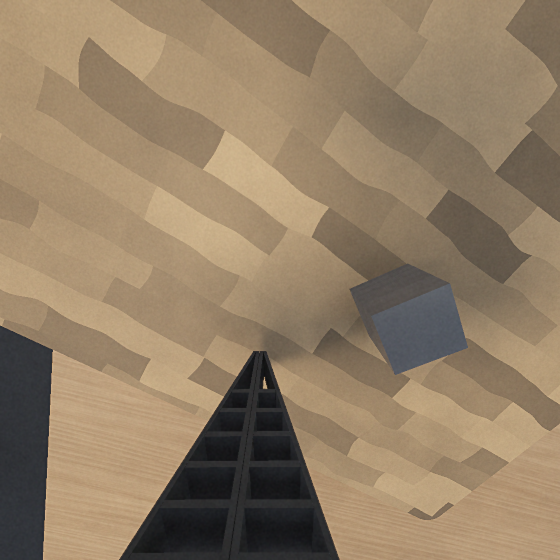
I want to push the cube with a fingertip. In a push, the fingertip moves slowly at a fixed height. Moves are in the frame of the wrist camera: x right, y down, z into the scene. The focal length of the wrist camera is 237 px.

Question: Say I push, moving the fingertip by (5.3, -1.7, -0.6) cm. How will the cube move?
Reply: It slides, and turns counterclockwise by about 15° (seen from above).
